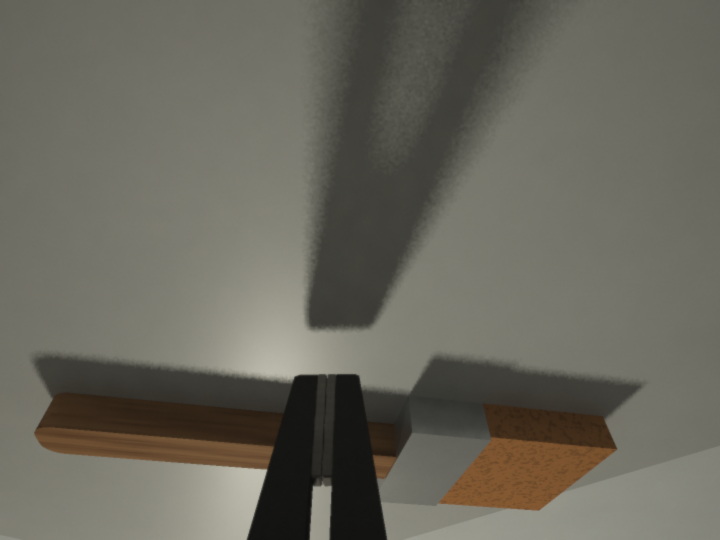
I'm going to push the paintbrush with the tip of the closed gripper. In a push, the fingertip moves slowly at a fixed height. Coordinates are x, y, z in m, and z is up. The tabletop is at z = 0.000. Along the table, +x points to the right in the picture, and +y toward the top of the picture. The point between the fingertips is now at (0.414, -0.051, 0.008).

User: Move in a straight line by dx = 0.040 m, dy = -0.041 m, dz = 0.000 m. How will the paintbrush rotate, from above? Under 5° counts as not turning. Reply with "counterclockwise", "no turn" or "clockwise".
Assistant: clockwise
